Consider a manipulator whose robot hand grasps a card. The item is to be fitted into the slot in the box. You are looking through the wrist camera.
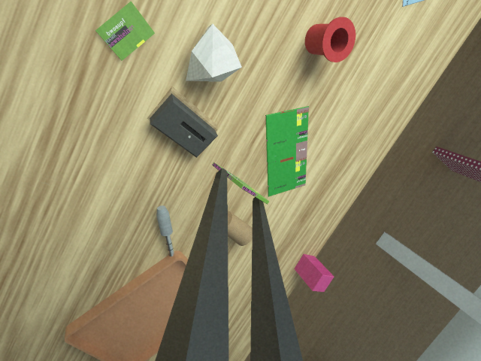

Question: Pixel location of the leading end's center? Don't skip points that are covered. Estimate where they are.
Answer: (225, 171)
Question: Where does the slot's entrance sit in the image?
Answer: (193, 132)
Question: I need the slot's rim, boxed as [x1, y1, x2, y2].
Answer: [180, 121, 205, 142]
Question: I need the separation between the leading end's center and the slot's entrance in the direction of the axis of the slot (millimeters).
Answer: 78.0
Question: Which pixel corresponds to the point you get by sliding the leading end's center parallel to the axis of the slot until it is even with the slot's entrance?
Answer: (203, 121)
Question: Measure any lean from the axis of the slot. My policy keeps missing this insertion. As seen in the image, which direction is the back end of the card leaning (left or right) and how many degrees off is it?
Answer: Right, 18 degrees
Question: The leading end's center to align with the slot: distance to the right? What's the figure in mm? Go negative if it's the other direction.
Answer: -11.4
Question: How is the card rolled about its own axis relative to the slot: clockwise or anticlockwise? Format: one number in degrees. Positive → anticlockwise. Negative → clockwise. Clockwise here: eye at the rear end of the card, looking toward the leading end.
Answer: +2
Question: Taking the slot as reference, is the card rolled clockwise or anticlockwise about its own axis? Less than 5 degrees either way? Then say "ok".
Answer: ok
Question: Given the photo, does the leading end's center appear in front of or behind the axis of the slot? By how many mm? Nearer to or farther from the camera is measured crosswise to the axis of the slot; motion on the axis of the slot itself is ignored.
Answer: 6.2 mm in front
